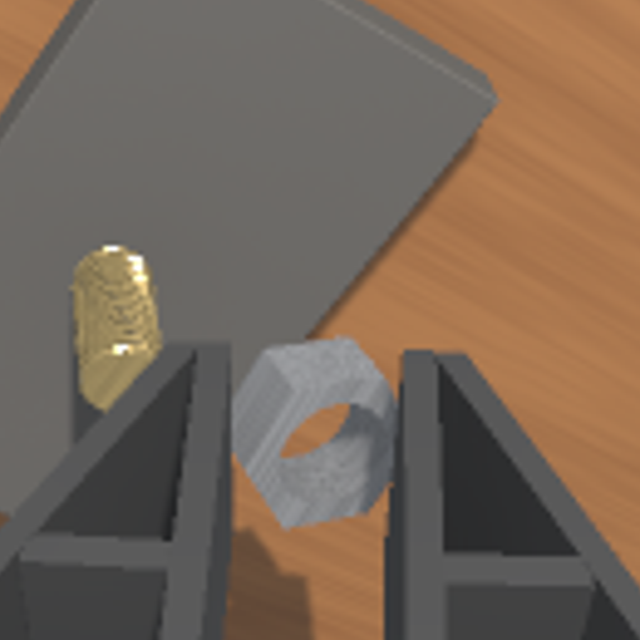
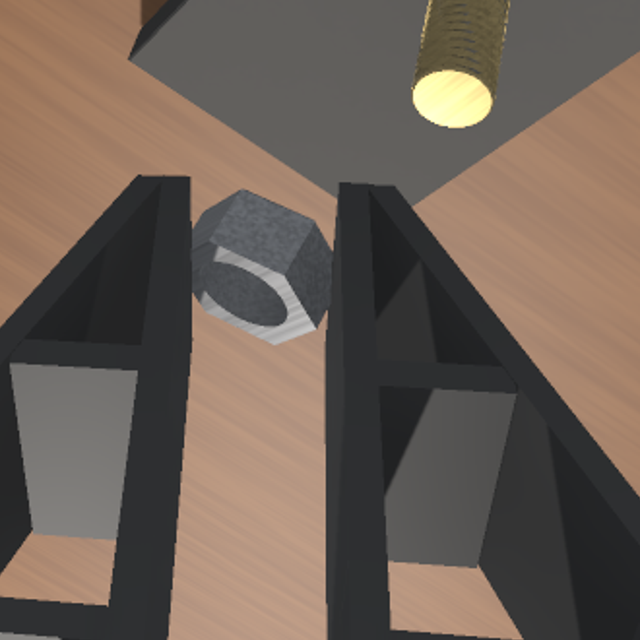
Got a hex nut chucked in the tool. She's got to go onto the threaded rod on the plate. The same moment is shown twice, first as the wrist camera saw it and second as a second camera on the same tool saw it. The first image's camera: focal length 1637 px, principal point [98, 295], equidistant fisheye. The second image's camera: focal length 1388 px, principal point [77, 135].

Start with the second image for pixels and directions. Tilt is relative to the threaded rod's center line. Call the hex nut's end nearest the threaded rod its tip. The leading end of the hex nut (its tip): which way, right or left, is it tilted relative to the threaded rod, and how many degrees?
Right, 13°
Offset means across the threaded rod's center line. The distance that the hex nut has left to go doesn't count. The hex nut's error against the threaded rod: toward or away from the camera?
Away
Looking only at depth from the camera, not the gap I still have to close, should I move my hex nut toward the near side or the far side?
Toward the near side.
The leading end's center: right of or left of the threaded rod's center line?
Left
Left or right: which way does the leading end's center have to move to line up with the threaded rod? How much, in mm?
10 mm right
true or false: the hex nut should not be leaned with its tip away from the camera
false
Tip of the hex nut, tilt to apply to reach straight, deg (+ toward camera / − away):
-8°
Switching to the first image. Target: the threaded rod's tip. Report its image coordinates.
[122, 382]
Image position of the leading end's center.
[299, 409]
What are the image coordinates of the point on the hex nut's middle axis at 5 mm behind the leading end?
[332, 453]
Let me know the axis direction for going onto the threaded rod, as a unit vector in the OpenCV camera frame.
[-0.05, -0.58, 0.81]
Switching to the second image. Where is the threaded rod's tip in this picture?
[451, 99]
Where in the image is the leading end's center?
[275, 239]
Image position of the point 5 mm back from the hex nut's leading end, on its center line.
[243, 293]
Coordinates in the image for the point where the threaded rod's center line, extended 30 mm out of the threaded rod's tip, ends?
[388, 455]
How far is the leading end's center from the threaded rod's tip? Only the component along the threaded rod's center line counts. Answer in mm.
11 mm
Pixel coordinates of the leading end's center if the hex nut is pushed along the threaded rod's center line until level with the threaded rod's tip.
[304, 132]
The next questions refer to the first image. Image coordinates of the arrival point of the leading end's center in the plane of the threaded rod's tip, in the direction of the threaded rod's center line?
[275, 302]
